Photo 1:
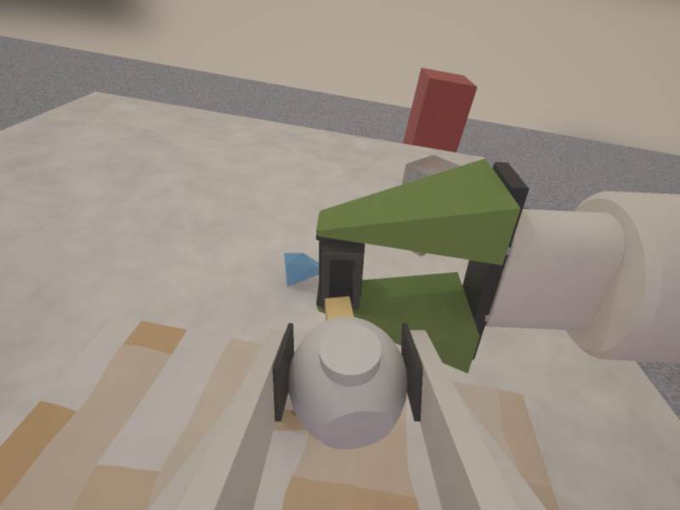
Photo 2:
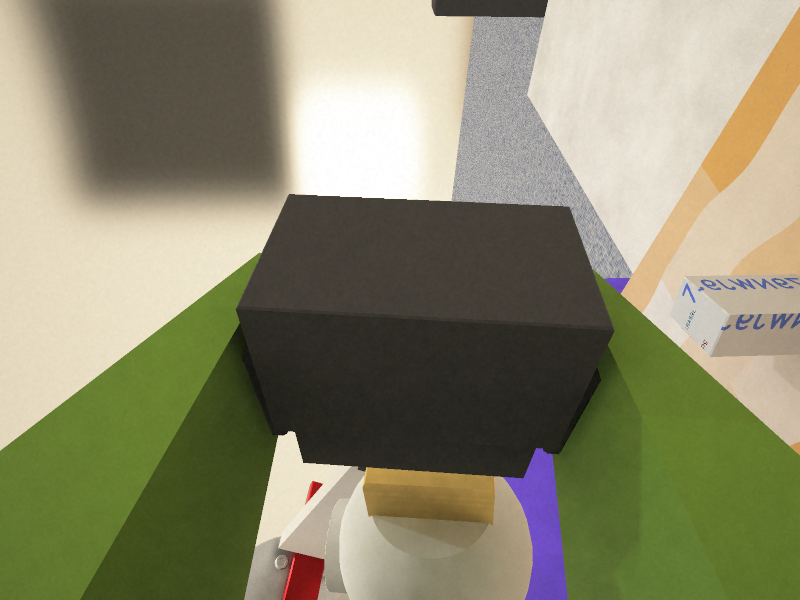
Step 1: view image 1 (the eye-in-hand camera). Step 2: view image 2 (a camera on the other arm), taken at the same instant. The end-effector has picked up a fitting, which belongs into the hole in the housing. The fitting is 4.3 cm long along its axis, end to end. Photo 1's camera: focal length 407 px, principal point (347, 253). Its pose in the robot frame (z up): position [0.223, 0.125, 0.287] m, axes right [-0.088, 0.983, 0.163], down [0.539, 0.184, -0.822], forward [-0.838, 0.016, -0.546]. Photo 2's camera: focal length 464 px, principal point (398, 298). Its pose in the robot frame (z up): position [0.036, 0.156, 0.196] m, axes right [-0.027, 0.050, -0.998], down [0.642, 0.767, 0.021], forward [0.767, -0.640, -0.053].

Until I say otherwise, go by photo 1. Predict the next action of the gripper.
Tilt the fitting's back end 7° to the left and 6° nearer to the camera, pivoting on its tip. Roll it 2° clockwise, as seen from its back end. Move the fitting 0.19 cm to the right and 0.27 cm nearer to the camera. Then guide it straight in.
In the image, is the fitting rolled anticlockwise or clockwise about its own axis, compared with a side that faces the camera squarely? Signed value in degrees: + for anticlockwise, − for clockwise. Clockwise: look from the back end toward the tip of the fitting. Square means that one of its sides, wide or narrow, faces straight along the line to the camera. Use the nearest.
-6
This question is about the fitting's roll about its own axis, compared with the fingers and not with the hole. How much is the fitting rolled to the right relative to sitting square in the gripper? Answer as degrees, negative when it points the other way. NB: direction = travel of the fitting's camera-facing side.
1
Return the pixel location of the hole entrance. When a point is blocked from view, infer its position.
(341, 283)
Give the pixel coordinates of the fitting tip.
(337, 316)
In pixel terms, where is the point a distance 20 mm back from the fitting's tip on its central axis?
(345, 363)
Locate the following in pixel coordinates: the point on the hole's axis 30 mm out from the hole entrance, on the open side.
(342, 340)
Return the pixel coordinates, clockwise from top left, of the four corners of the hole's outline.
(329, 259), (355, 260), (352, 304), (328, 304)
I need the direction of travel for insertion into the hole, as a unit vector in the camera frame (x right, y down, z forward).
[-0.03, -0.57, 0.82]
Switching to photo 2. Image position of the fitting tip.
(428, 464)
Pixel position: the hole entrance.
(414, 419)
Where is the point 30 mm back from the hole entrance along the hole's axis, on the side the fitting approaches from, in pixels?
(409, 508)
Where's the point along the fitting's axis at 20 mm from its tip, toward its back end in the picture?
(433, 527)
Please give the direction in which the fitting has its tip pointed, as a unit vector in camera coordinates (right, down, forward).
[-0.08, -0.81, -0.58]
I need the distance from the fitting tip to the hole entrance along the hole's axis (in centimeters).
1.60
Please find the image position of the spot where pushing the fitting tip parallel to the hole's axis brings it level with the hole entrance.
(434, 410)
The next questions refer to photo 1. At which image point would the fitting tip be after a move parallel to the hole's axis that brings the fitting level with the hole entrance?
(336, 288)
